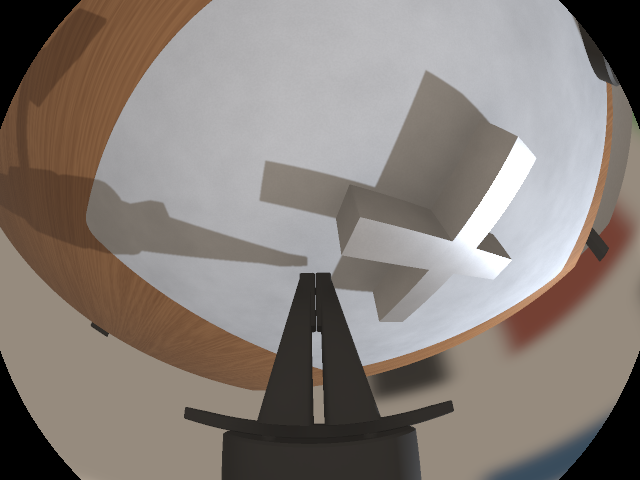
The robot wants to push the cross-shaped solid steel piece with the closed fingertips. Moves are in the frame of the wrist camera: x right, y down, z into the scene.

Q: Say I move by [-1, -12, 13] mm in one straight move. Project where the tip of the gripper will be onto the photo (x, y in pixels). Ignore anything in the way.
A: [314, 256]

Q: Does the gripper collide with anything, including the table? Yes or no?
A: Yes
